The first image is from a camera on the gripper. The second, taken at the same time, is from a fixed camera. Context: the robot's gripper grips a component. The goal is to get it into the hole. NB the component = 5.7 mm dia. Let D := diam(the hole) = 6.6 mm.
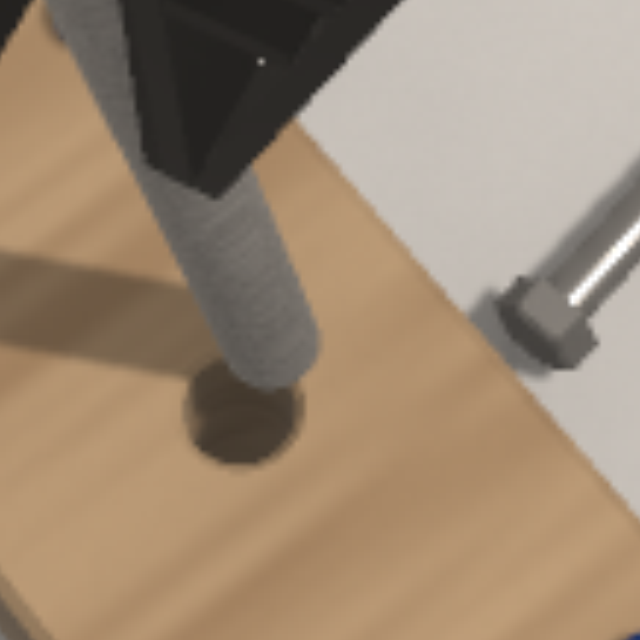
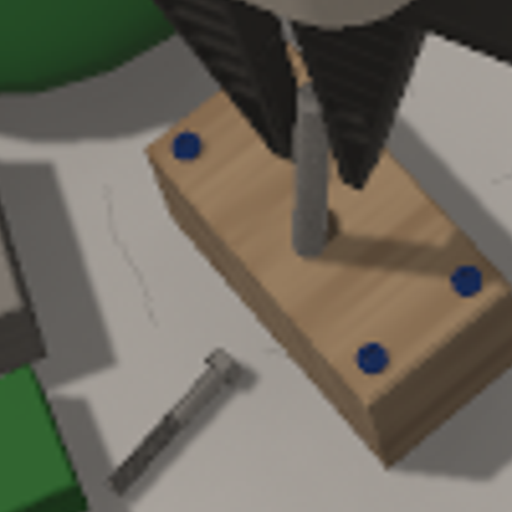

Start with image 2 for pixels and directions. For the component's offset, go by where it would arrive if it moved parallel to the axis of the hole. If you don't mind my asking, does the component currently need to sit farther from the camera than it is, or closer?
farther
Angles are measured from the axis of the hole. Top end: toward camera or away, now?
toward
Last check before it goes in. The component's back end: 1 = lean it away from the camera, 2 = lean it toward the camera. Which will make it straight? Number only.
1
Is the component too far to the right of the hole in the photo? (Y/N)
N
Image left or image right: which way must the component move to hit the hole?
Image right
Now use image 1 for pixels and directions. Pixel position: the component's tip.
[273, 345]
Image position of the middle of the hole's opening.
[238, 407]
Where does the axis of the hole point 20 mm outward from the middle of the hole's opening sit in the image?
[228, 297]
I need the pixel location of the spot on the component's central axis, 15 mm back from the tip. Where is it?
[227, 244]
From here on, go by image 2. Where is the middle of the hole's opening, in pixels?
[321, 224]
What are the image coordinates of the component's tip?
[308, 243]
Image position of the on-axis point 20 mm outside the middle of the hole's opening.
[305, 173]
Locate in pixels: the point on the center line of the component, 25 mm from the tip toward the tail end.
[311, 187]
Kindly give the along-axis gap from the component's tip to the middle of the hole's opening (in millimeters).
0.6
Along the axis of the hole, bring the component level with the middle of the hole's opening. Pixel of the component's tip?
[309, 245]
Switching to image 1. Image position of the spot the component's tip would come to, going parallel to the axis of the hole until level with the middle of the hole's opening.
[273, 348]
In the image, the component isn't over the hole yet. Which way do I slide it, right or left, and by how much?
Left, 2.2 mm
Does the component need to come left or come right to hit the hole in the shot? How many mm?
Left, 2.2 mm
